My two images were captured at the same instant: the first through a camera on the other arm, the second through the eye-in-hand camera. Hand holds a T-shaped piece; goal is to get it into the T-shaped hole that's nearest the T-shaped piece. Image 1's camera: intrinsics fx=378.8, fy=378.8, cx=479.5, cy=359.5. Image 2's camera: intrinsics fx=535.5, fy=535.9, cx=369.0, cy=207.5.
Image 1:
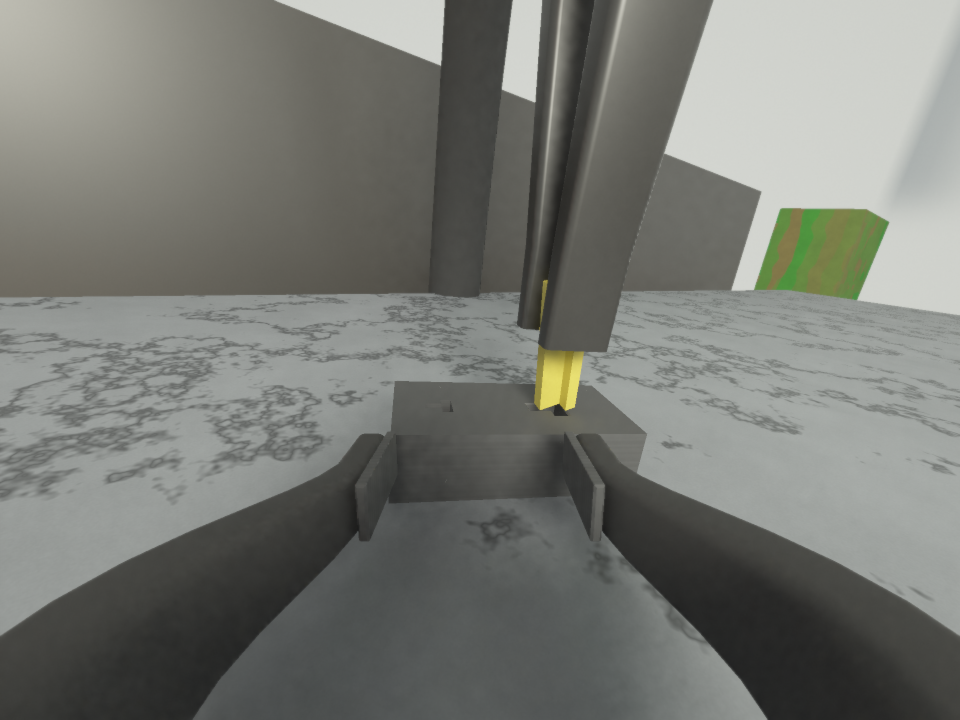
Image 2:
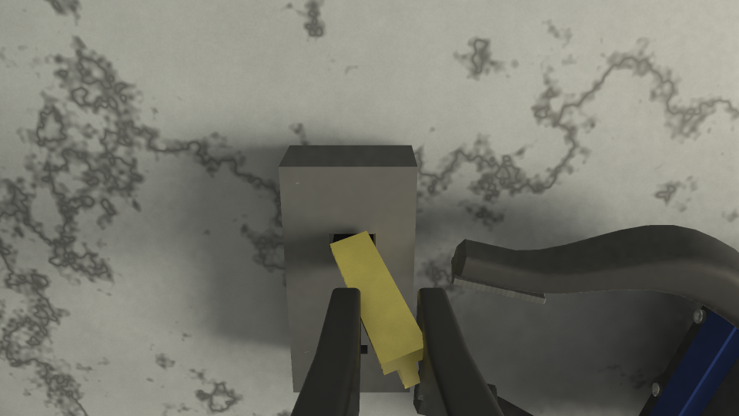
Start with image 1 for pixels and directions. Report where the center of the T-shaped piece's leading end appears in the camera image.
[551, 401]
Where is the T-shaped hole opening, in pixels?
[545, 406]
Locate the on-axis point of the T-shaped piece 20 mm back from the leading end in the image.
[556, 356]
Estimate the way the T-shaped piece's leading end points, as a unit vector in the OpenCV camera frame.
[0.03, 0.79, 0.61]
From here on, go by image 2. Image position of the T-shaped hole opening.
[352, 254]
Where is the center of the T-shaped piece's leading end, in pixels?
[352, 251]
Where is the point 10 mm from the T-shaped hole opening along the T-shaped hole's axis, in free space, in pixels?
[351, 269]
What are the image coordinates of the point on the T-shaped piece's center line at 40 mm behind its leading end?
[398, 348]
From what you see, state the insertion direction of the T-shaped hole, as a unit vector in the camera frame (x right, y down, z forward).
[0.00, -0.37, 0.93]
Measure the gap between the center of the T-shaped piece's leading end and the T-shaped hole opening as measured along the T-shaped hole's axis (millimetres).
2 mm
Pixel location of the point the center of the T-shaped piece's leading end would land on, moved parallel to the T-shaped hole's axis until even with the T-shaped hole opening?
[352, 248]
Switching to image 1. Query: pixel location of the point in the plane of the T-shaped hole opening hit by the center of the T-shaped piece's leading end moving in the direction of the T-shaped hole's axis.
[550, 406]
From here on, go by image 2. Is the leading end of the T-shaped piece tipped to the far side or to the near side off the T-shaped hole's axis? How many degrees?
Near side, 10°
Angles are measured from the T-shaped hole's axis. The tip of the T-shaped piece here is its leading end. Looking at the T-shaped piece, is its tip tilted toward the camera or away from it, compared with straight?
toward
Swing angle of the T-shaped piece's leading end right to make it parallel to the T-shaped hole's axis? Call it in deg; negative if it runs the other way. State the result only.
18
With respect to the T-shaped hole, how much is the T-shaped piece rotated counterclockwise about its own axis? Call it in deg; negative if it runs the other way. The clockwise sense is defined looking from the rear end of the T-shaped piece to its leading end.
14
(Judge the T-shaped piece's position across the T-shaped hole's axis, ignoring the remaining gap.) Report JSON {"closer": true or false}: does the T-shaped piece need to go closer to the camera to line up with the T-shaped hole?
{"closer": false}
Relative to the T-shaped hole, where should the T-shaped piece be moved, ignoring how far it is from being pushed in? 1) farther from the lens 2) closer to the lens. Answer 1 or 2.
1
